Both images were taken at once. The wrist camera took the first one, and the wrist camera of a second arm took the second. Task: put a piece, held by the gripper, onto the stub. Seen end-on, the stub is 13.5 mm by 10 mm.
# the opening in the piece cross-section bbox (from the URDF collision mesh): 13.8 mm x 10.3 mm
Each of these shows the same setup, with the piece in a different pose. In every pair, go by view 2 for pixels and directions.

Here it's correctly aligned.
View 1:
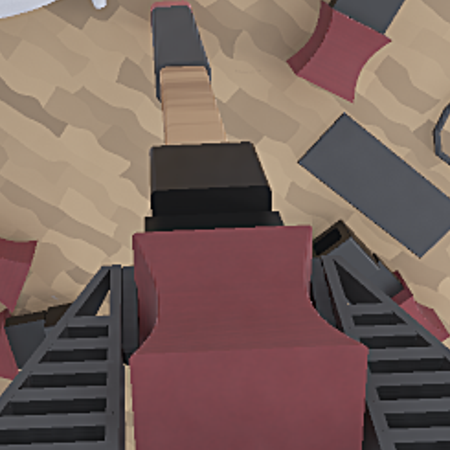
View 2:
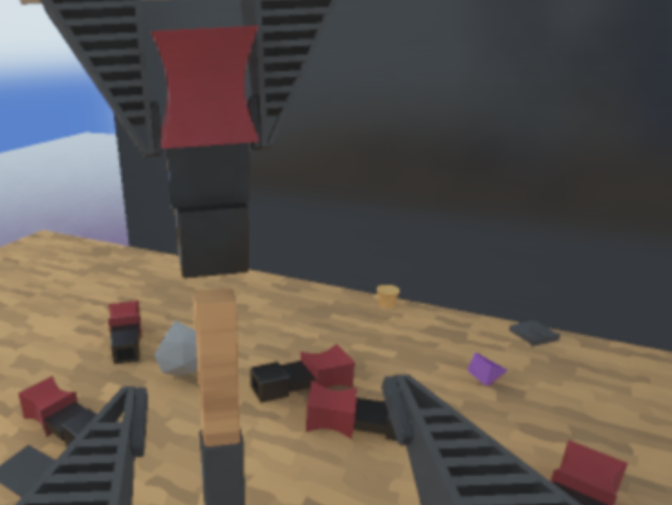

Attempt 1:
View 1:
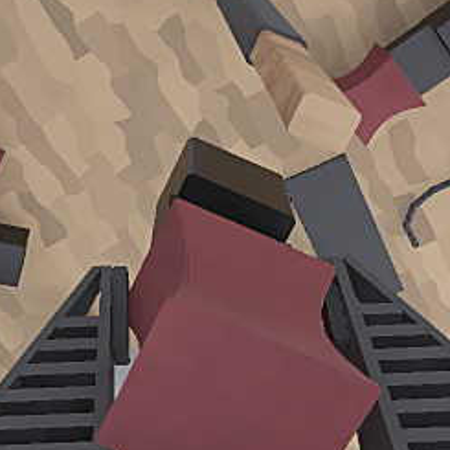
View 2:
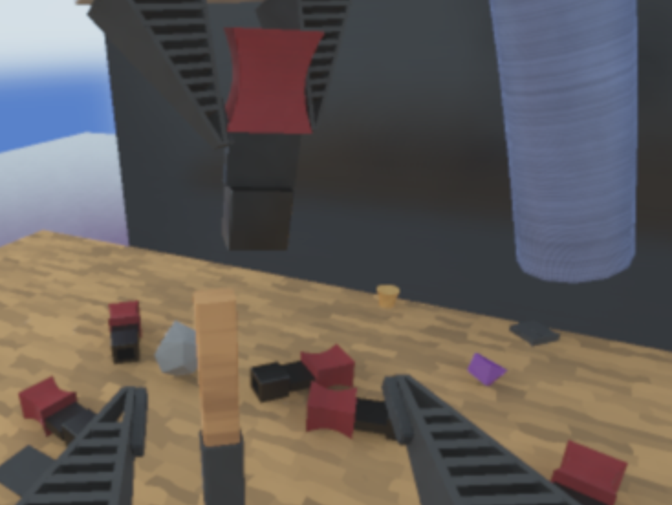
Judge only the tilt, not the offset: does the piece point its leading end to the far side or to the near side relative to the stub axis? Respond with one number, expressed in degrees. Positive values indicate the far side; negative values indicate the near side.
0
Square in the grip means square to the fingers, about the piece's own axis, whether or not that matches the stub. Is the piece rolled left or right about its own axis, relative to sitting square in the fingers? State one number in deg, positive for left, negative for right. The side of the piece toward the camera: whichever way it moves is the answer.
26
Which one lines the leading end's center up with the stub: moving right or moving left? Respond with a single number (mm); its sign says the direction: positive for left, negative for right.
14
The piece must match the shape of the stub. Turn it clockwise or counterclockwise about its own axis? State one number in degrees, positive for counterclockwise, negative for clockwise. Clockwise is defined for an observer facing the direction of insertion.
1
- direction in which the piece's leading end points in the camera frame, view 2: [-0.04, 0.90, 0.43]

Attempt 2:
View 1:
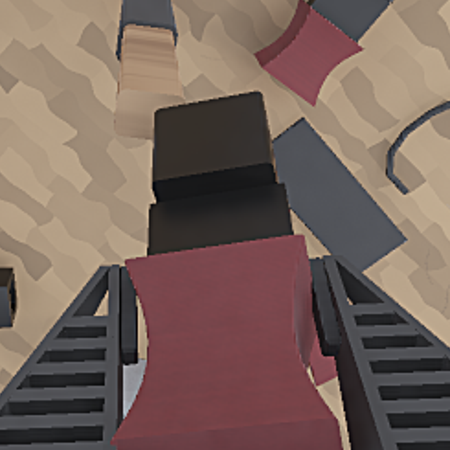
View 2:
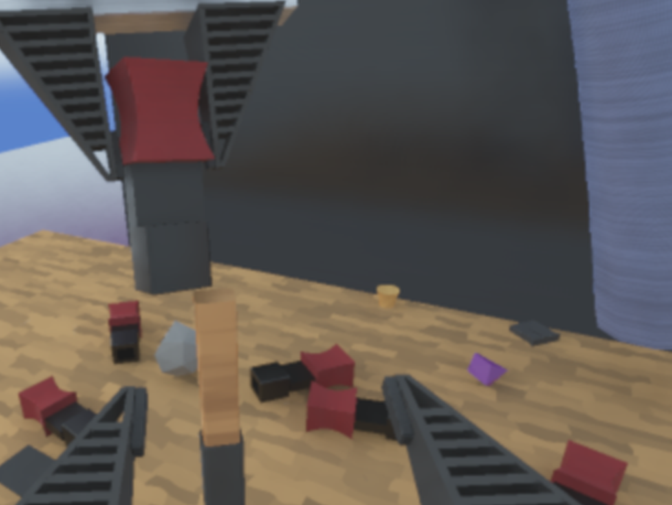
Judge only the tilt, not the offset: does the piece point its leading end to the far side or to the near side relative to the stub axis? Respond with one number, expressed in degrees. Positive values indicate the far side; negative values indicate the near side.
-18
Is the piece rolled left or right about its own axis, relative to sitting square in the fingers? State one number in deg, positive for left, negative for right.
-12
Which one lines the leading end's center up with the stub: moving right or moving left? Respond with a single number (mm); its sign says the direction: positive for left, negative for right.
-13
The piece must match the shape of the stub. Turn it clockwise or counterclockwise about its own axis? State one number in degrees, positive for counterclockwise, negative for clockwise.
-21
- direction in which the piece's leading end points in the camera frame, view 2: [0.08, 0.99, 0.13]

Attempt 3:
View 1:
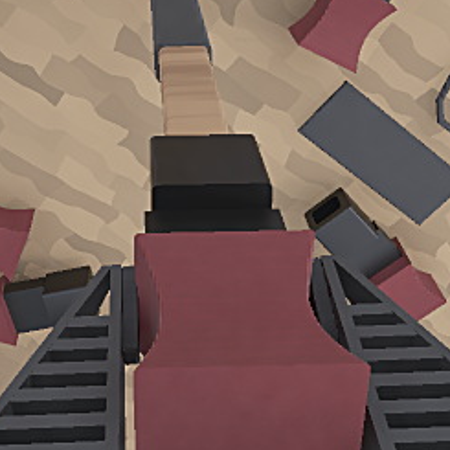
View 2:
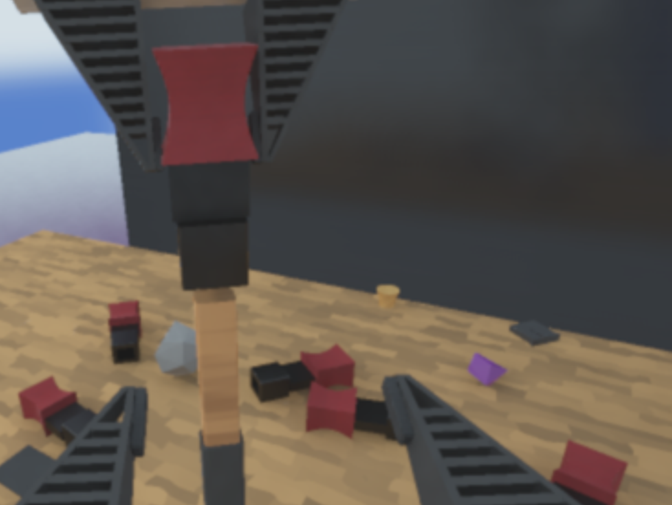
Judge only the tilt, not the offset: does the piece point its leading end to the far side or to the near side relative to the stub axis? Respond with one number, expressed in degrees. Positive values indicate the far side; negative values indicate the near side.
1
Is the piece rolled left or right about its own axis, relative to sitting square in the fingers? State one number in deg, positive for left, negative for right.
2
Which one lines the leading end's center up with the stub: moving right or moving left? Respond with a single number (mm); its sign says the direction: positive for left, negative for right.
0
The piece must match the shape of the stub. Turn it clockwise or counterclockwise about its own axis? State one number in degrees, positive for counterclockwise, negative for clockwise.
2
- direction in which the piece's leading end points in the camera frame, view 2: [0.05, 0.90, 0.44]
